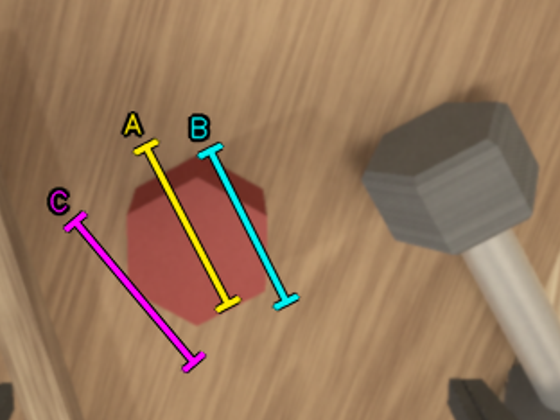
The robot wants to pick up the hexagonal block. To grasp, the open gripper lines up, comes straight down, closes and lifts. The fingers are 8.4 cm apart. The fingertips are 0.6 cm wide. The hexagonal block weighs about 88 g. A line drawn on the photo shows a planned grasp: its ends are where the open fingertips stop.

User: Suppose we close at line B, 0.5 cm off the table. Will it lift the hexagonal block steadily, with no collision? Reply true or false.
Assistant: false
